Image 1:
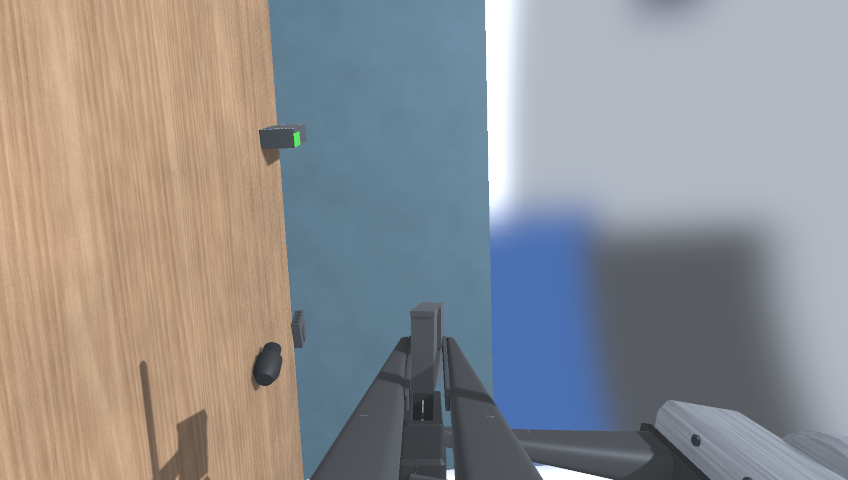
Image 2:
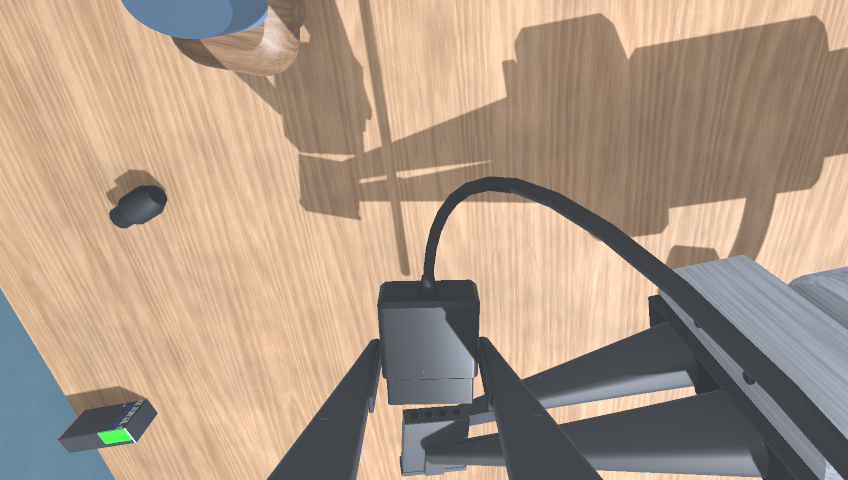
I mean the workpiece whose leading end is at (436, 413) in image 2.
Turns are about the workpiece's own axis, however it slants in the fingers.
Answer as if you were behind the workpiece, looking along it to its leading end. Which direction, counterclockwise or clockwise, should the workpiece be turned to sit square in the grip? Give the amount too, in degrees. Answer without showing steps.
Counterclockwise, 8 degrees
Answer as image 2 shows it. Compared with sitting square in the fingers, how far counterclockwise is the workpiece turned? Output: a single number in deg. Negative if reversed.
+8
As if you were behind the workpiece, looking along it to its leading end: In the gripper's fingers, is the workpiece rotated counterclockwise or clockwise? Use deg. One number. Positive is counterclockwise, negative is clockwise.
-8
